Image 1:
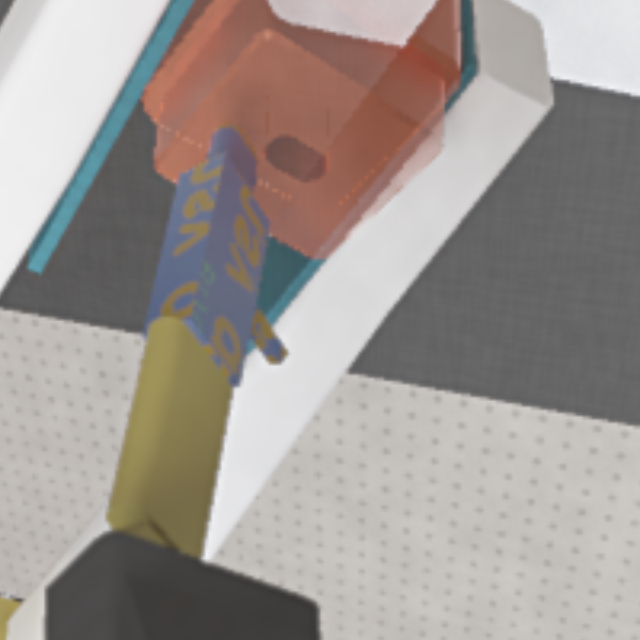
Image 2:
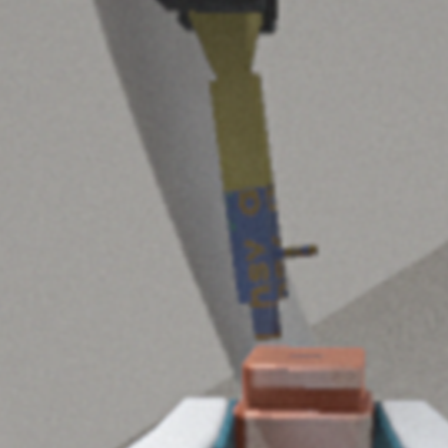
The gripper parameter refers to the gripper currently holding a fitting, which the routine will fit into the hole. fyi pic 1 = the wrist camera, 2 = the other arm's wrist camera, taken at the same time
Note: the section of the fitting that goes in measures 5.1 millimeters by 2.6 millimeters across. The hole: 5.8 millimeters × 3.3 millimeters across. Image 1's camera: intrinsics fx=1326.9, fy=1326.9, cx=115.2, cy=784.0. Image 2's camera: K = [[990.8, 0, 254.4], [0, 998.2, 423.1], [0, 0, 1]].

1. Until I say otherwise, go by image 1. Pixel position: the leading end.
(236, 146)
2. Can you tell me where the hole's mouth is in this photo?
(296, 159)
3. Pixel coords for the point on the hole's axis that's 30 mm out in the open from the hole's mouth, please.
(285, 457)
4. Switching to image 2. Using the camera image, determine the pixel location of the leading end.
(268, 339)
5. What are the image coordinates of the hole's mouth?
(306, 356)
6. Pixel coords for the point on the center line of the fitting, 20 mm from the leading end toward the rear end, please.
(252, 214)
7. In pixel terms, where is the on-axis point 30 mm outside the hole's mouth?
(307, 164)
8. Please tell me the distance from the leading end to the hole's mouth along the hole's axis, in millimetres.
3 mm
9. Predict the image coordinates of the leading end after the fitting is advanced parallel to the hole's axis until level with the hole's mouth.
(268, 355)
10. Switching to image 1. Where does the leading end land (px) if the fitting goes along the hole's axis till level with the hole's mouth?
(237, 122)
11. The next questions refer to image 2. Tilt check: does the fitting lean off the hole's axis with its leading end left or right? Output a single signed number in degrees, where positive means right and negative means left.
7.4
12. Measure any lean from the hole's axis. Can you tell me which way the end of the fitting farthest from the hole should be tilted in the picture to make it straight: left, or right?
Right
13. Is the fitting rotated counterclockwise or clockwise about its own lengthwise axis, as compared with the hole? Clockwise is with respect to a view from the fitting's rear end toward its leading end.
Clockwise
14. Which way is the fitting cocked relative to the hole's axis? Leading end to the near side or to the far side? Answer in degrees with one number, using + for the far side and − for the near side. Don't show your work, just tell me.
-2.2
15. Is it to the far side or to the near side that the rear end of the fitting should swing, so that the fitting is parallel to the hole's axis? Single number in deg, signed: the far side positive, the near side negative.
-2.2
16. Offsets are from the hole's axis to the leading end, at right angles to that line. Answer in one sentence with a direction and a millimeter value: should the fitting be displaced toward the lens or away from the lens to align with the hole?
It should be displaced 1 mm toward the lens.
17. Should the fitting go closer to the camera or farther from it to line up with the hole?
Closer
